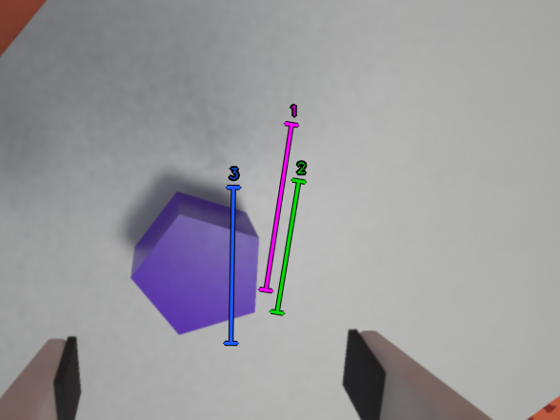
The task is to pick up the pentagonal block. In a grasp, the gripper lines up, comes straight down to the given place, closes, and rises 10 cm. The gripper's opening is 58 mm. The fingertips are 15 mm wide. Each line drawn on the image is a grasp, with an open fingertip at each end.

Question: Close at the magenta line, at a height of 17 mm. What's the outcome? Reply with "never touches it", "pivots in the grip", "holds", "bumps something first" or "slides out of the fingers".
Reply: bumps something first
